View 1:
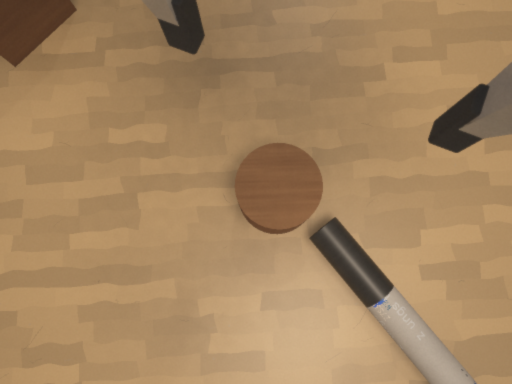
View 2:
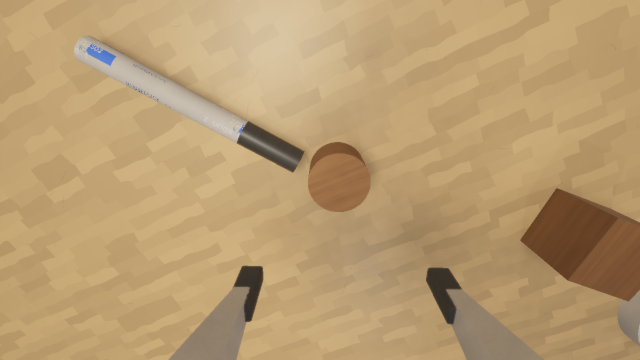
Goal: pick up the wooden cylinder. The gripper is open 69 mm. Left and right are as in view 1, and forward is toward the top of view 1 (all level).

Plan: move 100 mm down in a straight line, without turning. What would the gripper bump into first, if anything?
The table
